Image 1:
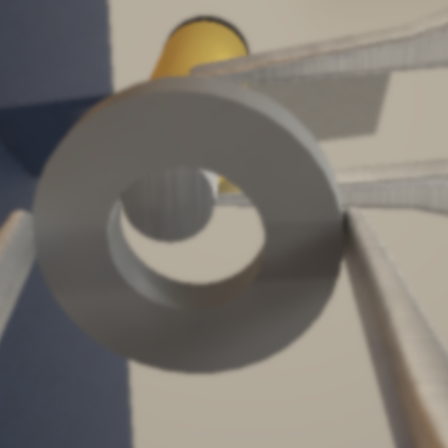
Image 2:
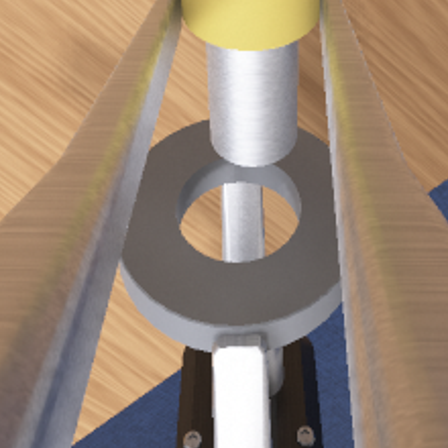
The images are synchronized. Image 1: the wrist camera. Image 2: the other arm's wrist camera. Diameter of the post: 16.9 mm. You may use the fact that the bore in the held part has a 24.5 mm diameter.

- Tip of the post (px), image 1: x=167, y=200
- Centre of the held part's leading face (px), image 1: x=193, y=217
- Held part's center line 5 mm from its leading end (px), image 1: x=188, y=231
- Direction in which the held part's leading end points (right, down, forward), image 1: [0.08, -0.31, 0.95]
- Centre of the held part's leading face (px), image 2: x=238, y=205
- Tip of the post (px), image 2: x=253, y=133
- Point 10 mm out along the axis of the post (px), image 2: x=254, y=171
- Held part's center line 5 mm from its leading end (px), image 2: x=239, y=222
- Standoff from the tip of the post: 12.9 mm
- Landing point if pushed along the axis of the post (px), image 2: x=237, y=156
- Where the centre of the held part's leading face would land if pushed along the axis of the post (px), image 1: x=199, y=184
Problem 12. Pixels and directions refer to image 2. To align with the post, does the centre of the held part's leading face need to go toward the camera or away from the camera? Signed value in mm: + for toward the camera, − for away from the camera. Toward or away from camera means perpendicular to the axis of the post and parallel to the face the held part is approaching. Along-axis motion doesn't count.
-5.8
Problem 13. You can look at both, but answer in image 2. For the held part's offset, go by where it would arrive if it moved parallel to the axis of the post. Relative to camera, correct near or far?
Far
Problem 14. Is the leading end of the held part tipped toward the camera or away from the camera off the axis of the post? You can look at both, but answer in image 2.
Toward
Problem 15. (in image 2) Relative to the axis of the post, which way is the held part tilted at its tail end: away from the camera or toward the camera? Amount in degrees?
Away, 3°
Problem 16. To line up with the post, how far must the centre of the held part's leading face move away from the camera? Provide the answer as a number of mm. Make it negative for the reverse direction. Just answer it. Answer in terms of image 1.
4.5
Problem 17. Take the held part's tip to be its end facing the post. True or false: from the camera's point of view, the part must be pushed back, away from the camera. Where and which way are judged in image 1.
True
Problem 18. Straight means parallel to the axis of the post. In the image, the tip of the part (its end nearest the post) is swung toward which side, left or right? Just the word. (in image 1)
right
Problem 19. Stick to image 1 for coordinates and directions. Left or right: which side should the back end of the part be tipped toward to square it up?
Right
